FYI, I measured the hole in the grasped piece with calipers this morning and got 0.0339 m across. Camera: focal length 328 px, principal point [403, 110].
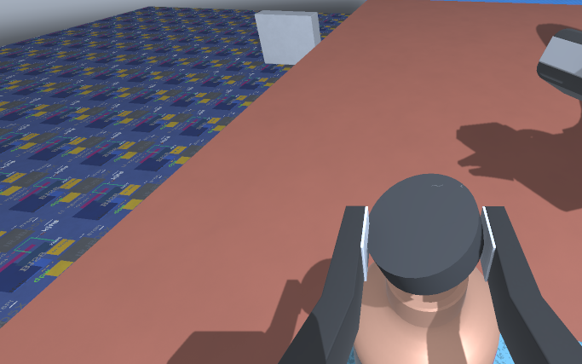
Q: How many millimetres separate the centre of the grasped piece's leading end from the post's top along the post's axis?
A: 23 mm

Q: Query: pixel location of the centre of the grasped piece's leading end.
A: [428, 237]

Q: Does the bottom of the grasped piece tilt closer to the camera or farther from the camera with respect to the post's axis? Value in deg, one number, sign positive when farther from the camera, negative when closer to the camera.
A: 9

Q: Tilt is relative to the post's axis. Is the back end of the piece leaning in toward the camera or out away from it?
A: toward

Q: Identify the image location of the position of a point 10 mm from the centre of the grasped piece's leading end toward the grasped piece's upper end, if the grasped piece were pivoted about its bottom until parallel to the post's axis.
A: [429, 217]

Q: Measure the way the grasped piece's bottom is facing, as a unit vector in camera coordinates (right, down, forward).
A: [0.30, 0.77, 0.57]

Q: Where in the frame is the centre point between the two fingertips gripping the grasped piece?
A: [424, 223]

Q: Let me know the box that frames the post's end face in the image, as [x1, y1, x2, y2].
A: [387, 235, 467, 308]

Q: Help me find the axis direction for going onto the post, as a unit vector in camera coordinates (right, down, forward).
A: [0.00, 0.87, 0.50]

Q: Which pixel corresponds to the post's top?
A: [426, 268]

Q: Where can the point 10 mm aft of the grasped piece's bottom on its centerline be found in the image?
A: [421, 221]

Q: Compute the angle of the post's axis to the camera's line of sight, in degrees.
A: 35

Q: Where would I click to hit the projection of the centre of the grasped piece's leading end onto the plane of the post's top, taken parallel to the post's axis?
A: [426, 278]

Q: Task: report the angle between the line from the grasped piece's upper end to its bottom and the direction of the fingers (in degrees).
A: 86

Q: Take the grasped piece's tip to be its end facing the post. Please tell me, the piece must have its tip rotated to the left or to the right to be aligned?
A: To the left.

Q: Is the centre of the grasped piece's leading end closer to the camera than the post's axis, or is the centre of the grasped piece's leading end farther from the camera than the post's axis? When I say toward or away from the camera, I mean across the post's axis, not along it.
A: Closer

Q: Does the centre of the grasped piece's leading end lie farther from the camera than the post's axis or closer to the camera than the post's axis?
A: Closer
